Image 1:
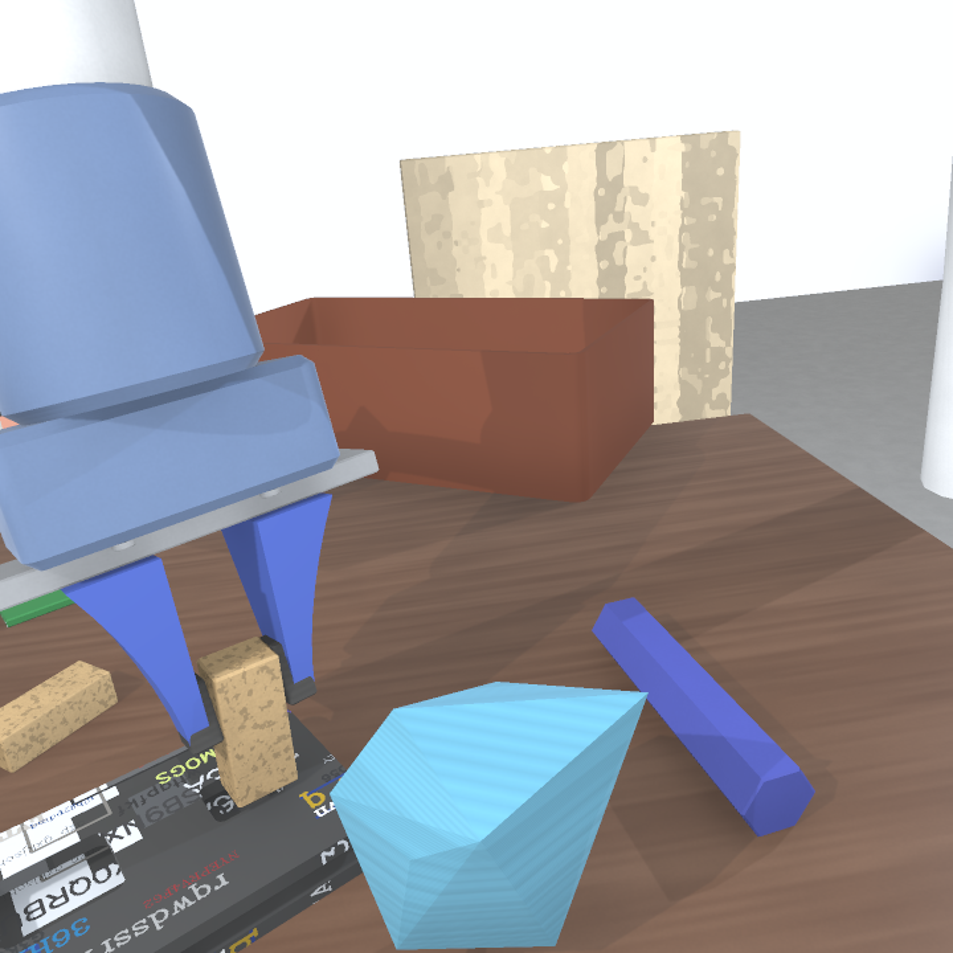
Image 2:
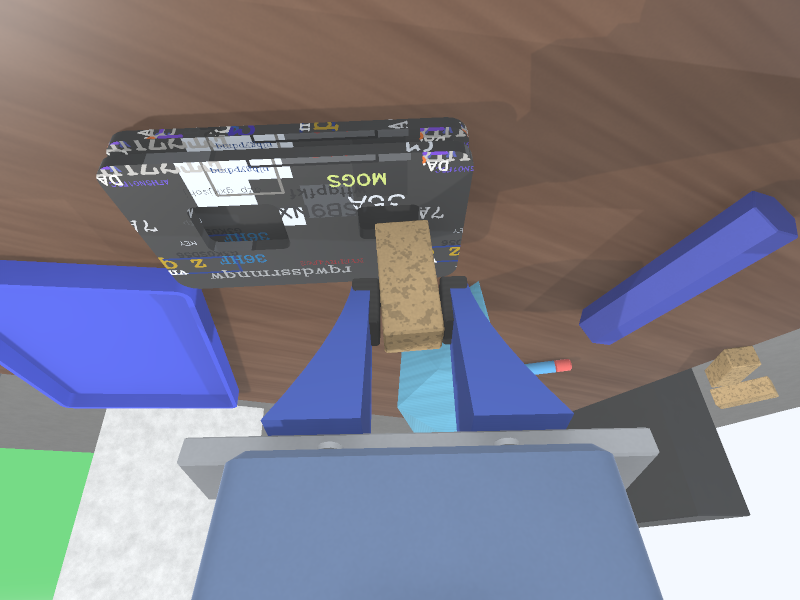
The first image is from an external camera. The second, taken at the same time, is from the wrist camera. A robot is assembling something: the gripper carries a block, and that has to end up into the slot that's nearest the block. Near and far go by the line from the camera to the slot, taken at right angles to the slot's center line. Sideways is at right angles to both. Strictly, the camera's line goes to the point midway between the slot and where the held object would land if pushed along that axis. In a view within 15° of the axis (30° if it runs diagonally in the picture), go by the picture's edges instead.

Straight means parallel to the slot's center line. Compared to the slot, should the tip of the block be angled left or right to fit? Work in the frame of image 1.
Right.

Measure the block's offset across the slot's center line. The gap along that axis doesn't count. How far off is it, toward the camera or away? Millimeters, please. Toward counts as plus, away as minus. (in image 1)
+2.1 mm

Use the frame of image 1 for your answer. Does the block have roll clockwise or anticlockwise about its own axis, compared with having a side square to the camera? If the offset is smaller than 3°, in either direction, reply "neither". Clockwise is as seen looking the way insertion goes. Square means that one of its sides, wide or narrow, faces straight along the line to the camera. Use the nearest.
anticlockwise
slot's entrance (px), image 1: [242, 788]
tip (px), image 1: [259, 782]
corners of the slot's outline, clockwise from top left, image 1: [196, 790], [264, 756], [289, 786], [218, 824]
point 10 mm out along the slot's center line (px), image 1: [235, 758]
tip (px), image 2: [401, 233]
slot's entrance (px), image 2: [388, 222]
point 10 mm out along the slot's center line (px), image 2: [390, 248]
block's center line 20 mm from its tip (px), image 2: [407, 286]
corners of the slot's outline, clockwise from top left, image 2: [355, 207], [420, 204], [419, 236], [360, 239]
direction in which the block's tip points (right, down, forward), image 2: [-0.09, -0.85, 0.51]
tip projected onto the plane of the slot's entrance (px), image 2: [401, 228]
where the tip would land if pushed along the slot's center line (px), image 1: [261, 787]
